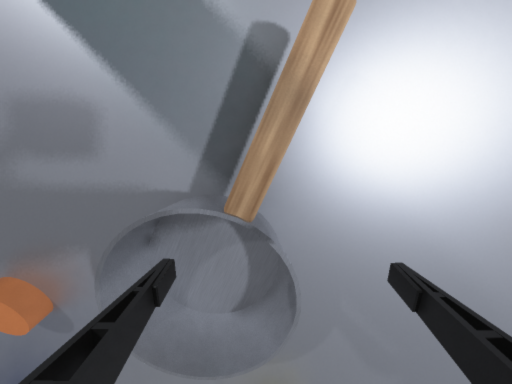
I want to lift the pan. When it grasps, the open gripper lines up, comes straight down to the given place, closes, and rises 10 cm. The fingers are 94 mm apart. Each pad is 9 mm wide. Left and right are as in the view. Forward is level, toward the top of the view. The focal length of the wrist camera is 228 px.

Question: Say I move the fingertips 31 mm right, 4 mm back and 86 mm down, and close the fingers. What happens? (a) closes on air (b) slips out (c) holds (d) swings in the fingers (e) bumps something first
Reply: e

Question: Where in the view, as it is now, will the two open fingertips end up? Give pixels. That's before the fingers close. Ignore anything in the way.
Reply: (252, 209) and (369, 211)
